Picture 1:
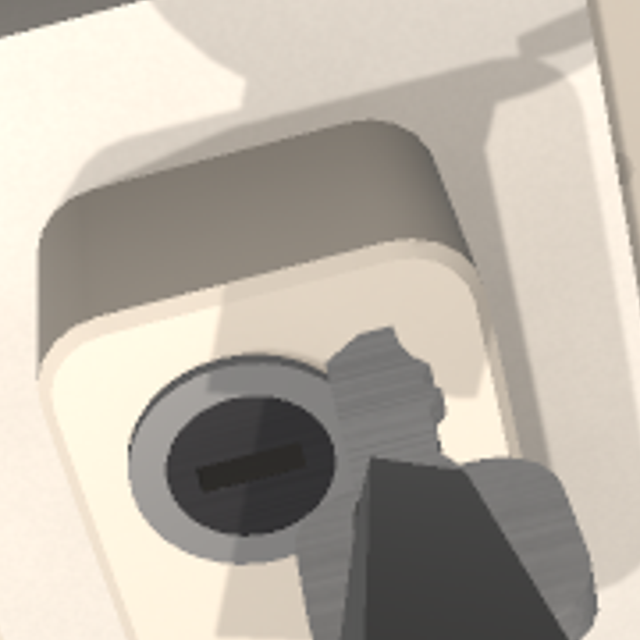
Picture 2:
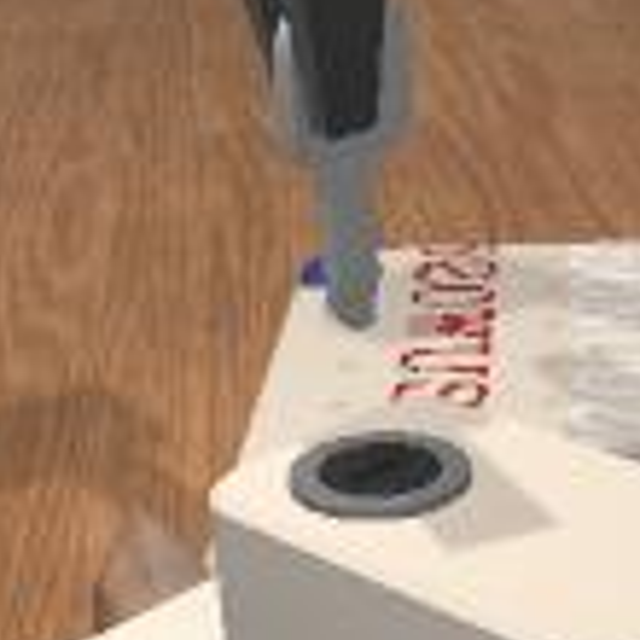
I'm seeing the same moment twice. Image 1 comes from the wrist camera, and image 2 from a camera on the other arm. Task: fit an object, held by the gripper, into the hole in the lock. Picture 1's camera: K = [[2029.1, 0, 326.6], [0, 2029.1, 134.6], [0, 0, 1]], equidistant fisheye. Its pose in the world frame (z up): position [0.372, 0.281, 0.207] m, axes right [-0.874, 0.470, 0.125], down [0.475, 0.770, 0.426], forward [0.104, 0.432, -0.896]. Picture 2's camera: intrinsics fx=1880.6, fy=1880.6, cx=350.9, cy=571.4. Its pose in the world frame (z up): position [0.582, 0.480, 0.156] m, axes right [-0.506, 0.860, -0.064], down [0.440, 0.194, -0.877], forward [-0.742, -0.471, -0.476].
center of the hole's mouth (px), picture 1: (251, 467)
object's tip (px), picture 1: (378, 341)
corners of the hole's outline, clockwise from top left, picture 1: (194, 468), (299, 441), (306, 466), (202, 493)
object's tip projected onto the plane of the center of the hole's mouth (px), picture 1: (360, 279)
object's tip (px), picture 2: (361, 325)
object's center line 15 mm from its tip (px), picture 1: (407, 446)
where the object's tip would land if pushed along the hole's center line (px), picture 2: (366, 400)
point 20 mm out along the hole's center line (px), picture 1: (274, 609)
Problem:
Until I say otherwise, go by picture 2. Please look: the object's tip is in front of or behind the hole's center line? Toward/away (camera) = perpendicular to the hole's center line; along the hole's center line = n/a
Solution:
behind
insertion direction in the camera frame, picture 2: [0.06, 0.88, 0.48]
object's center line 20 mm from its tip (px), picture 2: (350, 168)
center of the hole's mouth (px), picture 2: (379, 469)
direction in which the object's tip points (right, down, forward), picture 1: [-0.12, -0.42, 0.90]
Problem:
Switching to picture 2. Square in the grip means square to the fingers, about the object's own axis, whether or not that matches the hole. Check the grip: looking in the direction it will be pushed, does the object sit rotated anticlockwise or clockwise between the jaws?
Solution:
It sits rotated anticlockwise between the jaws.
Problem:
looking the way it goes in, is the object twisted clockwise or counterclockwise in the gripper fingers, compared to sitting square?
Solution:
counterclockwise
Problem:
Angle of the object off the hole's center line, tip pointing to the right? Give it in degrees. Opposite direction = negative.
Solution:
0
